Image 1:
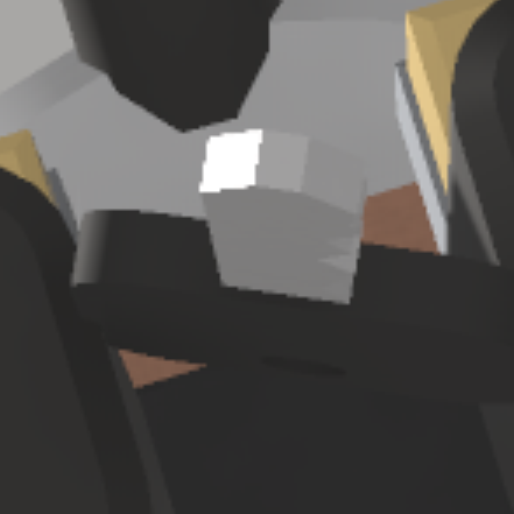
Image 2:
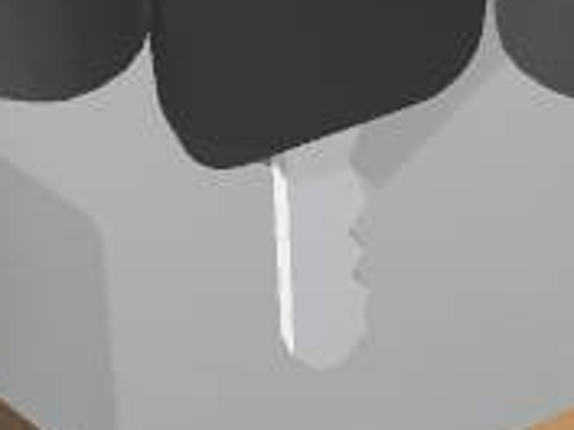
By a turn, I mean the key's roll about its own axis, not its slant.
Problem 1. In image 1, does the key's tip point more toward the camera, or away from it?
toward
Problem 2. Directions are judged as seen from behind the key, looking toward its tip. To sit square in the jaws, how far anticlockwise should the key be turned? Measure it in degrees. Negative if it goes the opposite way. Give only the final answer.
-26
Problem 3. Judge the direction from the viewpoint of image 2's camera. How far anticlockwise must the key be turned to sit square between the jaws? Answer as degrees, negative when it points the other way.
-26
